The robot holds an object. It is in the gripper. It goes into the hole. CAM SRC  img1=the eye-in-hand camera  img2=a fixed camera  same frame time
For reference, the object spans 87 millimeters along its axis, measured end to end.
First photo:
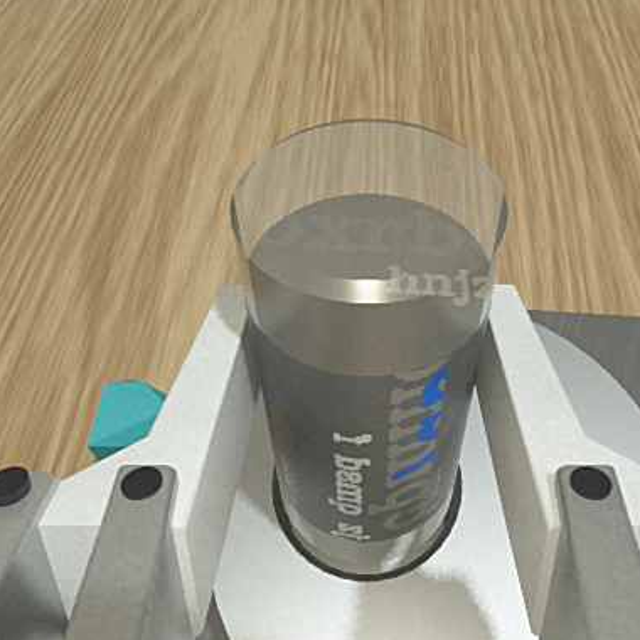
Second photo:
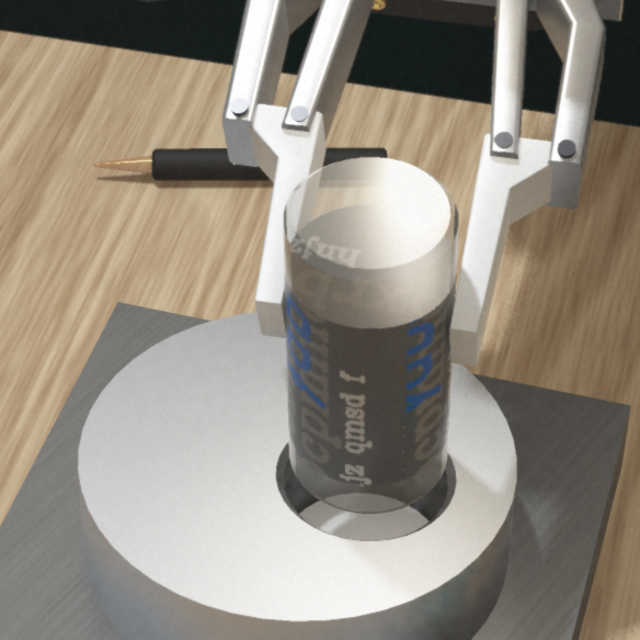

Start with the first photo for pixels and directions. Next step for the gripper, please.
Swing the object's top 6° closer to the camera, pivoting on its lower end. Shift the object 1.8 mm farther from the camera. Then slide it straight in.
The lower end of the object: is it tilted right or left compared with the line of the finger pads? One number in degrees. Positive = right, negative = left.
0
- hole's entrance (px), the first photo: [367, 478]
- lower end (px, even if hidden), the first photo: [366, 478]
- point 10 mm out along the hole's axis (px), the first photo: [366, 462]
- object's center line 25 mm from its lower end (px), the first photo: [367, 421]
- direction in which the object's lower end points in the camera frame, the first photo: [-0.01, 0.71, 0.70]
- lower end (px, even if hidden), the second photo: [368, 456]
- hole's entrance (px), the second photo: [365, 474]
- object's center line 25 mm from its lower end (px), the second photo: [368, 391]
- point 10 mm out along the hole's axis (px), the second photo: [367, 446]
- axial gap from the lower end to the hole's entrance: 5.0 mm
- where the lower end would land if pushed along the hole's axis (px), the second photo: [367, 470]
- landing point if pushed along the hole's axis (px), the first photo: [366, 486]
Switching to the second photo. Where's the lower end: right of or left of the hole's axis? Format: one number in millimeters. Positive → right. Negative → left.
0.3
